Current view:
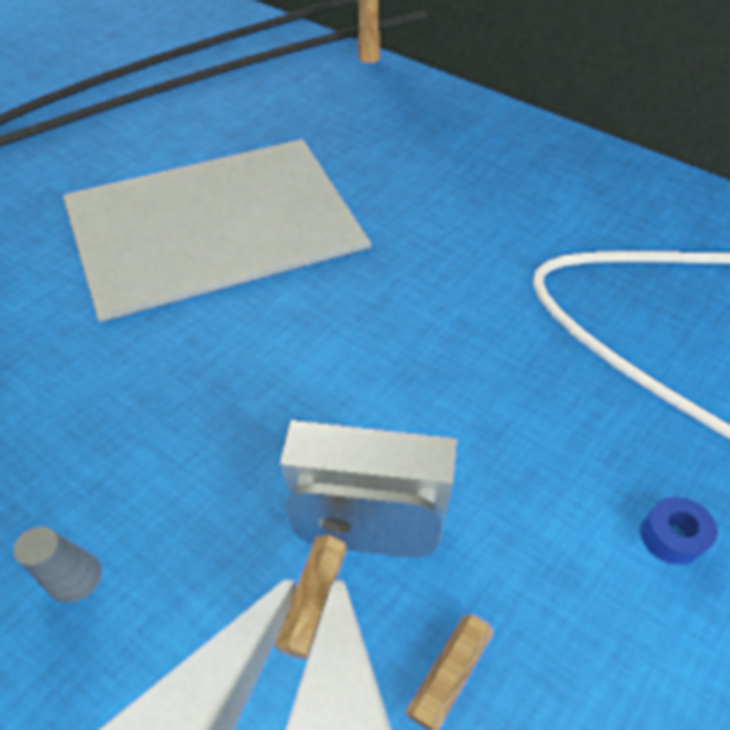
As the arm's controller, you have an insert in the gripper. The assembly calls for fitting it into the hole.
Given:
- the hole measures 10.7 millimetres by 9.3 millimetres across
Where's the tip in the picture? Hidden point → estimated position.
(331, 543)
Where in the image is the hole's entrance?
(335, 525)
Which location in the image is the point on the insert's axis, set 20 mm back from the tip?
(308, 604)
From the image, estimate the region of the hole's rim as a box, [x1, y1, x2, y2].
[319, 516, 351, 533]
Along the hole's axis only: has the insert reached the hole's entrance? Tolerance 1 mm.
no
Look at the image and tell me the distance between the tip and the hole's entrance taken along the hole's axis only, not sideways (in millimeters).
6.8
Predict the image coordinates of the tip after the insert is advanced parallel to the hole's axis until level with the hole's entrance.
(335, 523)
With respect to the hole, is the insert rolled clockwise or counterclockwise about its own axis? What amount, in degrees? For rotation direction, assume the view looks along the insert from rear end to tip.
Can't tell exactly from this view: probably between 21 deg clockwise and 10 deg counterclockwise. I'd look again from closer, or from another side.
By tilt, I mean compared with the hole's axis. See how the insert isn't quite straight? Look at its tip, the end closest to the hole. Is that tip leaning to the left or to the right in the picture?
Right
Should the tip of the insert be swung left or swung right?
It should be swung left.
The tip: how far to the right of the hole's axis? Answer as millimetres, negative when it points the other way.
-0.2
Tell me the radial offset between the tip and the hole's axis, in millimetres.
1.0
